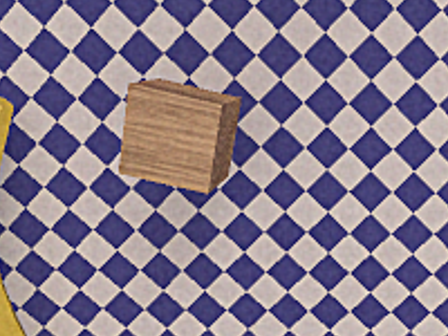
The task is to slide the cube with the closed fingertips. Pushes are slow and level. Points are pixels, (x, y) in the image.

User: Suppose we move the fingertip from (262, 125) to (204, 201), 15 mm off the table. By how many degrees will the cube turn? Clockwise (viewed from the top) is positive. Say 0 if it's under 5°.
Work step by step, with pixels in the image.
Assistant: In the image, it goes mostly down.
The center of mass is at (182, 133).
The push's line passes right of the center of mass.
Pushing down, right of the center of mass, turns it clockwise.
Answer: 22
